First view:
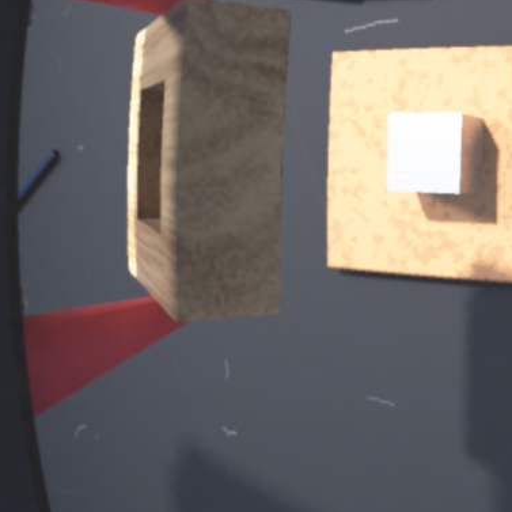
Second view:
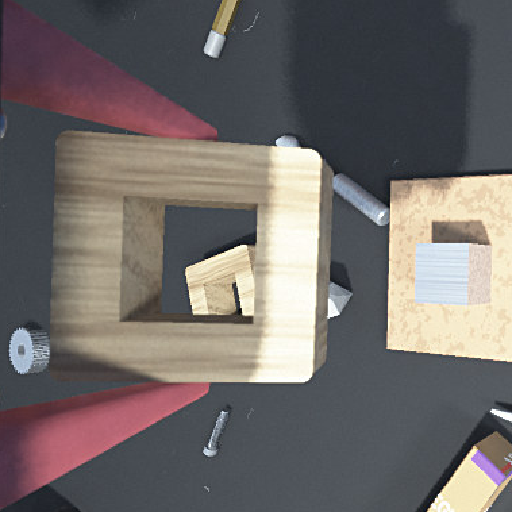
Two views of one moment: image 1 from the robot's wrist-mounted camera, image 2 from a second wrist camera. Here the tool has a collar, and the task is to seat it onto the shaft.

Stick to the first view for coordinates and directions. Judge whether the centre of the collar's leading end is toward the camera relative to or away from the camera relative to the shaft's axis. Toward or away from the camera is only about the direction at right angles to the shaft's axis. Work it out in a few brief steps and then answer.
The first view: leading end at (237, 158), shaft at (423, 152)
The second view: leading end at (221, 261), shaft at (441, 273)
Let g be the gap along the axis, d the offset away from the first view's camera, and s the offset downward in the first view
s ≈ 2.9 mm
In the first view it looks 37.2 mm out along the axis: 0.4 g + 0.92 d - 0.01 s = 37.2
In the second view it looks 53.9 mm out along the axis: 0.52 g - 0.85 d - 0.03 s = 53.9
Solving: g = 99.4 mm, d = -2.7 mm
So: toward

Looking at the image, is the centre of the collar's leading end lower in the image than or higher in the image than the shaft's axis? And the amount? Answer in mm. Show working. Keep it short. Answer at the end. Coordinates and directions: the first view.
Leading end at (237, 158), shaft at (423, 152)
Gap along the axis ≈ 99.6 mm
Pushed straight on, it lands at (430, 161)
Its miss has a component of 9.0 px down in the image
Scale that way ≈ 3.08 px/mm
Offset = 9.0 / 3.08 = 2.9 mm
So: lower, 2.9 mm

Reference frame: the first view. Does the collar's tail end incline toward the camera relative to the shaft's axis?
no

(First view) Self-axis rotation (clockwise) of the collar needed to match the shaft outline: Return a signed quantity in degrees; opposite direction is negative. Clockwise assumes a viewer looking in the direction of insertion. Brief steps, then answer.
Across its leading end, its midline runs from (236, 288) to (245, 27)
Matched to the shaft, that would run from (237, 288) to (244, 28)
So it's rolled about 1° clockwise
So: -1
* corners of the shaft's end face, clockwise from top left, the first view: (389, 113), (461, 113), (459, 193), (387, 190)
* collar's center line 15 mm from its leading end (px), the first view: (164, 156)
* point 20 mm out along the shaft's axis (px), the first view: (397, 151)
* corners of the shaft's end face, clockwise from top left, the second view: (415, 242), (468, 243), (467, 305), (414, 302)
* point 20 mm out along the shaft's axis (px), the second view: (413, 273)
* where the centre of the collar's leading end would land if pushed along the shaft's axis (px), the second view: (435, 266)
